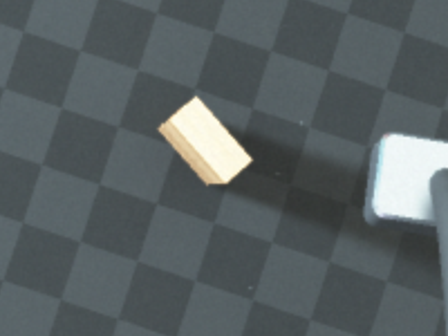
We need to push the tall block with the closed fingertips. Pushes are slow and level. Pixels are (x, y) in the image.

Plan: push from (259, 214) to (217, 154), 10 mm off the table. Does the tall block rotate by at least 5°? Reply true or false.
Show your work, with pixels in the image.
In the image, it goes mostly up.
The center of mass is at (201, 143). Projected to the push's height, it's at (195, 146).
The push's line passes right of the center of mass.
Pushing up, right of the center of mass, turns it counterclockwise.
Answer: true
